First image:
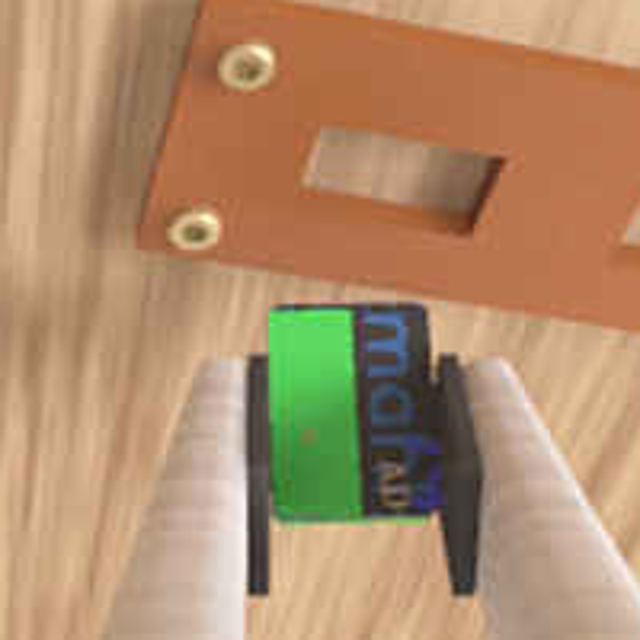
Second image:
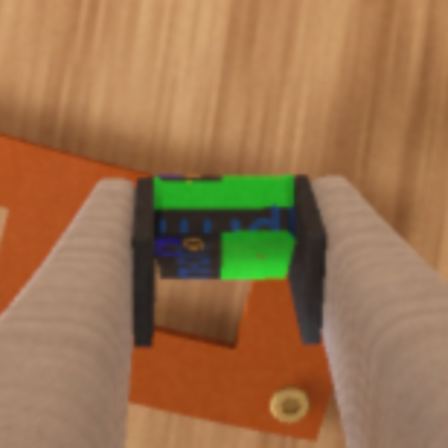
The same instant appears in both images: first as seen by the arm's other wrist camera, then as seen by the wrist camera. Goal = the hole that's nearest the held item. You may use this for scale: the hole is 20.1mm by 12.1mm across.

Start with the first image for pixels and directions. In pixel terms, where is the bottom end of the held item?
(344, 311)
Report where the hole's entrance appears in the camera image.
(398, 183)
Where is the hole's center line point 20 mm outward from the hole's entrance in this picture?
(418, 331)
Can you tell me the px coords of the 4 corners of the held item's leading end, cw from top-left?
(277, 304), (416, 301), (410, 317), (275, 320)
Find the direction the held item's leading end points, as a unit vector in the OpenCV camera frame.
[-0.03, -0.88, 0.48]
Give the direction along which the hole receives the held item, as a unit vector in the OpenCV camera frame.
[-0.01, -0.58, 0.82]
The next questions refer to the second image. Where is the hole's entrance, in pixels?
(177, 296)
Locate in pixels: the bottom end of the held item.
(222, 251)
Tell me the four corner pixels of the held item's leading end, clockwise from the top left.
(168, 229), (275, 228), (276, 273), (167, 273)
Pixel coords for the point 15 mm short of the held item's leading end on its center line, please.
(223, 219)
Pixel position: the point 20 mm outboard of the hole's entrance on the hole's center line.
(175, 333)
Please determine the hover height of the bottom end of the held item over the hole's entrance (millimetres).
9.9
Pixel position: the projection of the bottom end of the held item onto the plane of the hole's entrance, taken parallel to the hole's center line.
(220, 238)
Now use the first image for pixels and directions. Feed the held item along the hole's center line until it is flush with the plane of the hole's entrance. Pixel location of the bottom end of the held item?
(339, 241)
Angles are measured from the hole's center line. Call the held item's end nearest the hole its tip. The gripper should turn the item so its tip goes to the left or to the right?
So the tip goes to the left.
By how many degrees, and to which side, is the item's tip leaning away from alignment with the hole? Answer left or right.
2 degrees, right
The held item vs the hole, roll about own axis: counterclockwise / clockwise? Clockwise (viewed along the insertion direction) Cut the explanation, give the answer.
Counterclockwise
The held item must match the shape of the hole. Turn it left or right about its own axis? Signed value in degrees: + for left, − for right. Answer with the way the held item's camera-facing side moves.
-14
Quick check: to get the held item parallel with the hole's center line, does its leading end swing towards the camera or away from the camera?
Away
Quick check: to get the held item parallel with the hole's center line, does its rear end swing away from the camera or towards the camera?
Towards
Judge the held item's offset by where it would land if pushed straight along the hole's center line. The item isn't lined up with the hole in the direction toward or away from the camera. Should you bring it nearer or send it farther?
Nearer
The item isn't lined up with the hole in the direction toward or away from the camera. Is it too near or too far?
Too far
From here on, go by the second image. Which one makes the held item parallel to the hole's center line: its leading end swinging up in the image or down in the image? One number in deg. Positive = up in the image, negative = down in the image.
26
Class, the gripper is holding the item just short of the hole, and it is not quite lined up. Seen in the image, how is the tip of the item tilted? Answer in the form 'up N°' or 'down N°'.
down 26°
